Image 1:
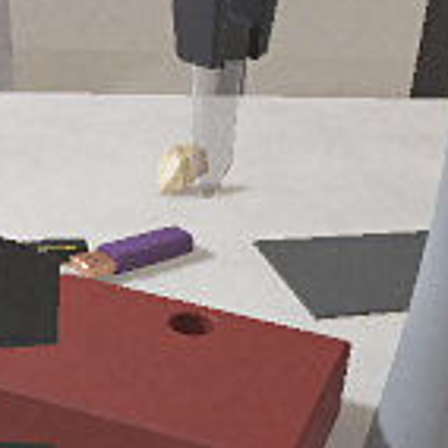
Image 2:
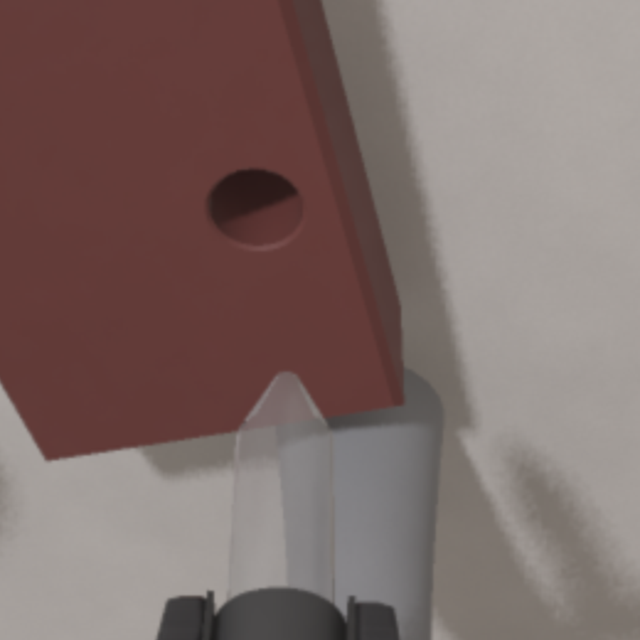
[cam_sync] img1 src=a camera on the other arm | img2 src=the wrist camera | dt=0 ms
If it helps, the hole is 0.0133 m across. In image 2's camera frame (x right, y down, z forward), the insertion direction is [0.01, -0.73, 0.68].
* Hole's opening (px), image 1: (192, 322)
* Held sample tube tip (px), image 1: (207, 197)
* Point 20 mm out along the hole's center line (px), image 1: (196, 258)
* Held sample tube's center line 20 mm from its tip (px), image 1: (213, 121)
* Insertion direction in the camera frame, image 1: [-0.10, 0.82, 0.57]
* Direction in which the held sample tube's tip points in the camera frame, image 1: [-0.11, 0.82, 0.56]
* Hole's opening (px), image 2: (256, 210)
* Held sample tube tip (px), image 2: (286, 380)
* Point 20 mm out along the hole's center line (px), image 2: (248, 304)
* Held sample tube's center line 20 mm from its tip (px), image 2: (283, 506)
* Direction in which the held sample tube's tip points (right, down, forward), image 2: [0.00, -0.74, 0.67]
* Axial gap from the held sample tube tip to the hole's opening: 35.5 mm
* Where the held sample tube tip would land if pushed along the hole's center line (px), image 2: (295, 203)
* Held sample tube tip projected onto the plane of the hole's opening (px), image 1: (200, 314)
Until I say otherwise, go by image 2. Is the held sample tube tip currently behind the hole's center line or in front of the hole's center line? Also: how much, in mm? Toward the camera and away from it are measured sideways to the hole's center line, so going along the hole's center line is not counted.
1.7 mm in front
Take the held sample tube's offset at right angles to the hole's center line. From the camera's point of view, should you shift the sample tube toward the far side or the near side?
The far side
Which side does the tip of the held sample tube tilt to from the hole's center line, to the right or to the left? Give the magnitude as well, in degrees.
1° left
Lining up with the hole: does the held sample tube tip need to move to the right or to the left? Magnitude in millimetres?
5.4 mm left
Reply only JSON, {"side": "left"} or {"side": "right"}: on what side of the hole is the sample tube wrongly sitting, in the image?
{"side": "right"}
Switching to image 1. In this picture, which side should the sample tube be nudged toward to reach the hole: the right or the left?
It should be nudged toward the left.
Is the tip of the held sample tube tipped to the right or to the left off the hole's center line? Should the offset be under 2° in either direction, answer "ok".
ok
